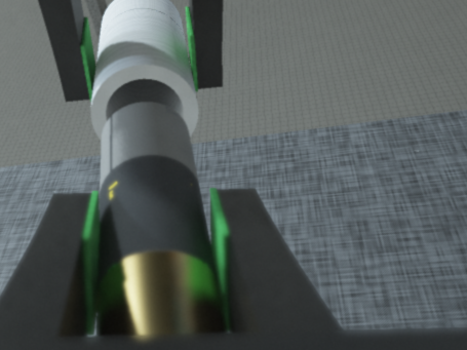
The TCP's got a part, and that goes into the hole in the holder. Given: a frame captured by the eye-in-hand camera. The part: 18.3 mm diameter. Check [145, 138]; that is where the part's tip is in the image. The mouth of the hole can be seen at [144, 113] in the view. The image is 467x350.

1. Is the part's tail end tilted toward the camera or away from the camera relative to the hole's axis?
Away

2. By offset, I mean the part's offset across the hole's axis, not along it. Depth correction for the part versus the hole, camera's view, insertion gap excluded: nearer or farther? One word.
farther

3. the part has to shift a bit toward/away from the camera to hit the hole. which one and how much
away, 5 mm
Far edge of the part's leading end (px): [146, 174]
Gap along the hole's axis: 20 mm
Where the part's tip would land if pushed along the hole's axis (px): [143, 94]
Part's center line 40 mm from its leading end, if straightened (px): [149, 277]
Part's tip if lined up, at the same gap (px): [146, 160]
